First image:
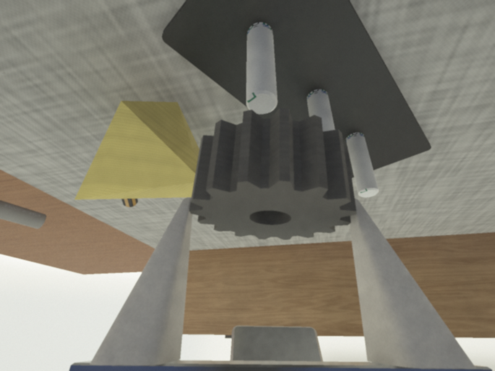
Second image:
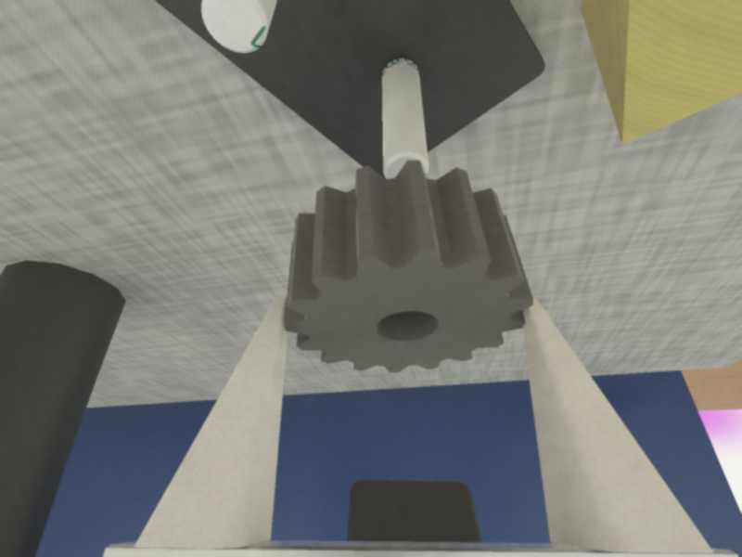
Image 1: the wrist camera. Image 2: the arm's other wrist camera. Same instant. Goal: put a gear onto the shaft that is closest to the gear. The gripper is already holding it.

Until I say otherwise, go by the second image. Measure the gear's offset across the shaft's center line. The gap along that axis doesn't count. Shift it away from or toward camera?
Away
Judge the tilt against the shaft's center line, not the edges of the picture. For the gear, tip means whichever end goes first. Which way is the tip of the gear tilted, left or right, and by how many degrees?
Left, 3.1 degrees
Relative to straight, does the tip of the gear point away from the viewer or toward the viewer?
away
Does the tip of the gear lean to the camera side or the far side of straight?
It leans to the far side, by 2.1°.
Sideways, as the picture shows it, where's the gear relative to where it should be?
Too far left
